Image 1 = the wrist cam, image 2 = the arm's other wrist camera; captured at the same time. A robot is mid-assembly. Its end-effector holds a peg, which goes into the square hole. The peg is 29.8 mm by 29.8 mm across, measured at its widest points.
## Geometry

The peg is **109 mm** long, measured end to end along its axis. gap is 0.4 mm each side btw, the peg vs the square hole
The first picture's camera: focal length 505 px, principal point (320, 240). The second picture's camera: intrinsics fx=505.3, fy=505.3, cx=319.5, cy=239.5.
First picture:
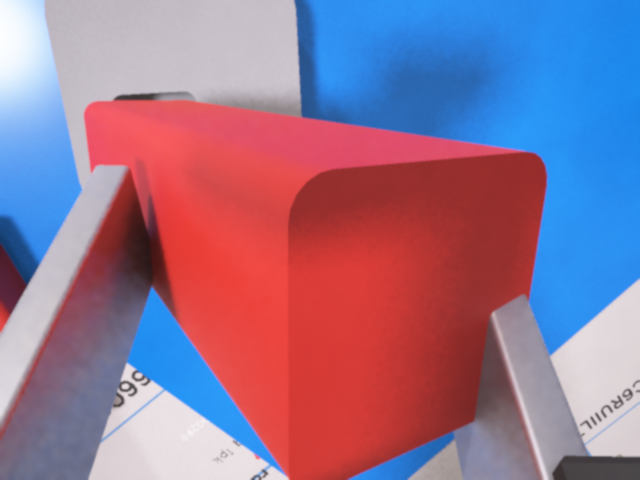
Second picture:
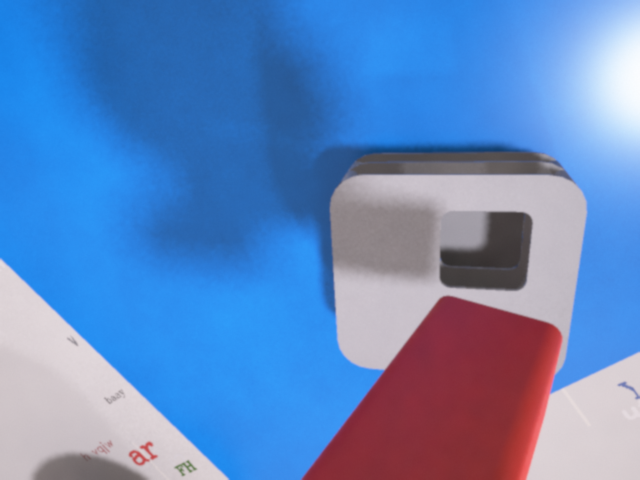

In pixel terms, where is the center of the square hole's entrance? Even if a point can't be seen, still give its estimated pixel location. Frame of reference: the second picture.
(484, 251)
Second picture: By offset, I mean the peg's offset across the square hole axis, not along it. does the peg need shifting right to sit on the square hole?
yes
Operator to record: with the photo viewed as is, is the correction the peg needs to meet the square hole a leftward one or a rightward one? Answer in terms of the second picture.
Rightward
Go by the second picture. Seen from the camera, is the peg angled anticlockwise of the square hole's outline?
No
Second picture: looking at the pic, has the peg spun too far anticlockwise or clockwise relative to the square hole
clockwise
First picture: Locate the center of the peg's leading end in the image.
(149, 157)
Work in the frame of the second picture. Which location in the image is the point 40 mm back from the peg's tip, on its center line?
(433, 473)
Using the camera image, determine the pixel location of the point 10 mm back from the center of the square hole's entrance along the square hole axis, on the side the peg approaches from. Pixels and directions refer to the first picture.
(157, 138)
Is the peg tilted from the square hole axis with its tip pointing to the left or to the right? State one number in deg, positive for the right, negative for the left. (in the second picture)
18
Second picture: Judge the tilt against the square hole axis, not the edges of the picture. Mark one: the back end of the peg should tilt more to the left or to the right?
right
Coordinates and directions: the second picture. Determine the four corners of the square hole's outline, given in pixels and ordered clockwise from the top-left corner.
(441, 210), (534, 212), (525, 291), (438, 287)
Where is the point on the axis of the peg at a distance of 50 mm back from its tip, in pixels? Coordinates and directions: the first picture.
(213, 194)
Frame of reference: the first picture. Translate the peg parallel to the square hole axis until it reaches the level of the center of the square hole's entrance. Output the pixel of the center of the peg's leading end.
(164, 128)
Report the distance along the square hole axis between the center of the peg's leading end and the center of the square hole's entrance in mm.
62.2 mm
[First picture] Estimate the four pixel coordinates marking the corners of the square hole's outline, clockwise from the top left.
(109, 95), (195, 90), (204, 170), (124, 177)
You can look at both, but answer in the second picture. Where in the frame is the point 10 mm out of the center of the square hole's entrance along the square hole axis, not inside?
(485, 263)
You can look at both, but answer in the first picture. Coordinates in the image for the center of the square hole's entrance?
(159, 134)
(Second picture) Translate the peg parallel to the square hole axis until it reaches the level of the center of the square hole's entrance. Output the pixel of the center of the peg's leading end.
(476, 256)
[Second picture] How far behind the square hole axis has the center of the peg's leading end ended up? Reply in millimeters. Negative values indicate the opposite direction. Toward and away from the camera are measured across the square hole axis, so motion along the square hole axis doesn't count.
1.5
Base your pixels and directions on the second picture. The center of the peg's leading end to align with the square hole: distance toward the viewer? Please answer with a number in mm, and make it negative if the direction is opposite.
1.5
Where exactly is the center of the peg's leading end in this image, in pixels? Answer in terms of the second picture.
(489, 359)
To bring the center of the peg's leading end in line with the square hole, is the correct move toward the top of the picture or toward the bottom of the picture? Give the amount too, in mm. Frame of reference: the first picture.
down, 2.1 mm
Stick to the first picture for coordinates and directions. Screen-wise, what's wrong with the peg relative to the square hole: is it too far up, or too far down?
It's too far up on the screen.
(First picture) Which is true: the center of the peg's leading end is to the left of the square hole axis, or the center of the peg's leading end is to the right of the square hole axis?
right
